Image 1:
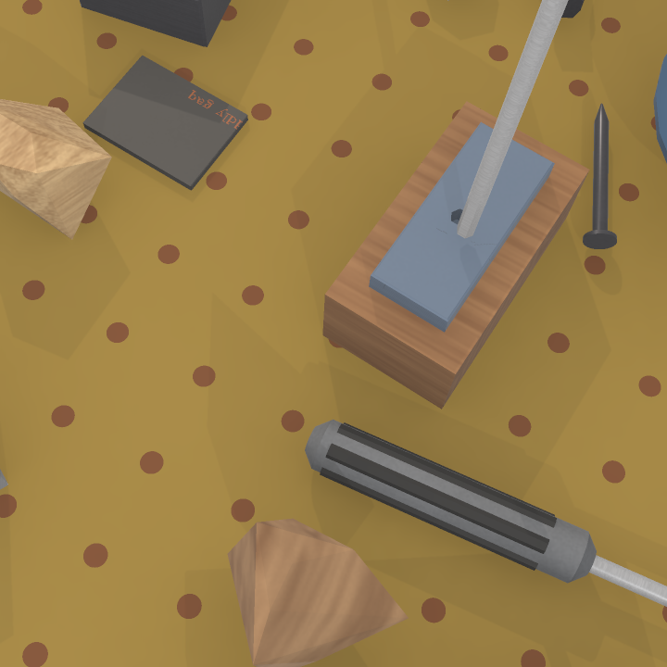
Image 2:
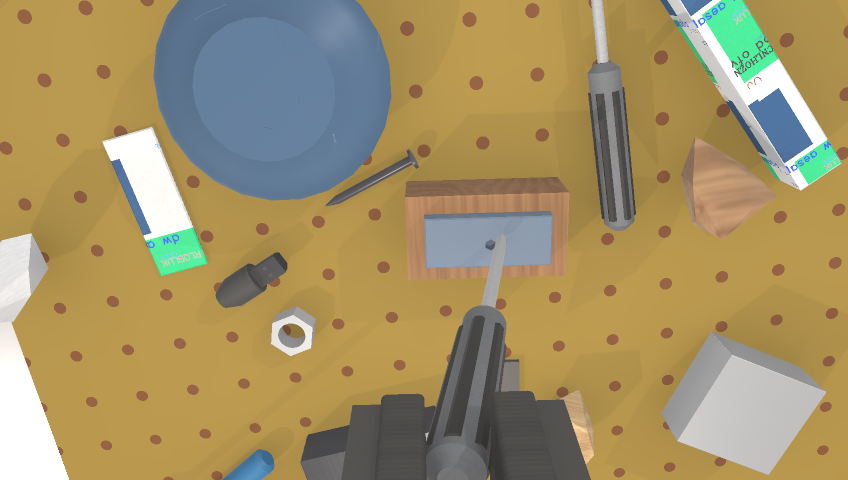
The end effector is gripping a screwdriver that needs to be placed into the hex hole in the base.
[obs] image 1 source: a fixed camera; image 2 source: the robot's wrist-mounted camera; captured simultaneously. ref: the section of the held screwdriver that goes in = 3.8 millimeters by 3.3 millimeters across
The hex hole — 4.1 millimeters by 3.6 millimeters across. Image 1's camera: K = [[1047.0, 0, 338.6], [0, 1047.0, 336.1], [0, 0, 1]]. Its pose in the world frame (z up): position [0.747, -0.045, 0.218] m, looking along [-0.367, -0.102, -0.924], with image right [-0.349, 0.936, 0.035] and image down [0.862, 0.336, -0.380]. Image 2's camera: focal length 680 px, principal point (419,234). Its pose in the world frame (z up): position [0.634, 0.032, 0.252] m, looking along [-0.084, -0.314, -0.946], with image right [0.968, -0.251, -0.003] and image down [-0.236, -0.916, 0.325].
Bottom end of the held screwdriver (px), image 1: (464,231)
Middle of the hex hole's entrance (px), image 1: (459,217)
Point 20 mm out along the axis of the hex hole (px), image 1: (474,166)
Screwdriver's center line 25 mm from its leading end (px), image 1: (496,150)
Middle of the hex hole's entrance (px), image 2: (490,244)
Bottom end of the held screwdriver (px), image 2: (501,239)
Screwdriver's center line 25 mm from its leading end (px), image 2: (496,265)
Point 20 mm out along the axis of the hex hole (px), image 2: (496,266)
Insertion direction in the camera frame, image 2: [0.00, -0.32, 0.95]
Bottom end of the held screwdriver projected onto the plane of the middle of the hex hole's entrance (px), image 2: (501,236)
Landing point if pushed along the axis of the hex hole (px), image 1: (463,237)
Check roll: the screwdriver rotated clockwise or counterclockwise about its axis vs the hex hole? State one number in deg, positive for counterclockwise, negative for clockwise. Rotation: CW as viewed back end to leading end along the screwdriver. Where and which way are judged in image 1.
0
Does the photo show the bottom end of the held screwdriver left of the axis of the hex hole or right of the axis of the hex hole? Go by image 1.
Right
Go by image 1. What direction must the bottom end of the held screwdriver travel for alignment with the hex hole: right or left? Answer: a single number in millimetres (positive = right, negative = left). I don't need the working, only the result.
-2
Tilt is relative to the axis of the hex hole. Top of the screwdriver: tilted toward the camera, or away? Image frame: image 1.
Away
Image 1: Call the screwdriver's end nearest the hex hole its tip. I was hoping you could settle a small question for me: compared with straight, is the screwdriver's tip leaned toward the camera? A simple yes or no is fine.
Yes
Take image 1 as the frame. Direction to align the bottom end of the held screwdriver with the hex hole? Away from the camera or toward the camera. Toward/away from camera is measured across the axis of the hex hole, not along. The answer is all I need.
Away
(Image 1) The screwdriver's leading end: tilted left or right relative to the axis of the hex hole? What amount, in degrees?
Left, 3°
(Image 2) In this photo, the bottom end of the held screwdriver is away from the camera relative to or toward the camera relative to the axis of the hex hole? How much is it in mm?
Toward, 2 mm
